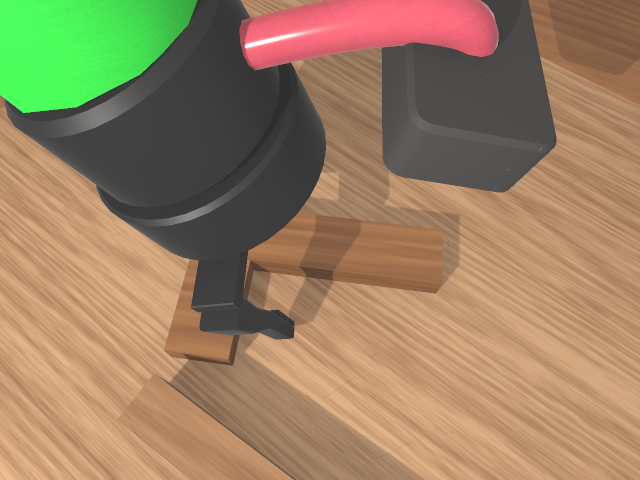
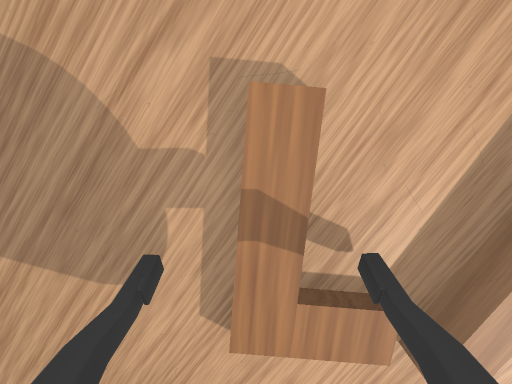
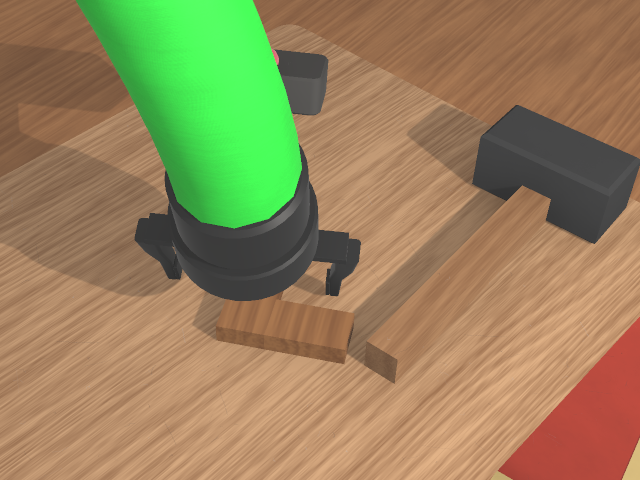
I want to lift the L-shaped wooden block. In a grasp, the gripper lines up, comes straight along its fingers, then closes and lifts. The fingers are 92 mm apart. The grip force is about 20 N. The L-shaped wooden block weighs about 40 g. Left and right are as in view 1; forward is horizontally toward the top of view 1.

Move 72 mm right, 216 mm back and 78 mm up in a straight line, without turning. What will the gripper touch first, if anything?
Nothing
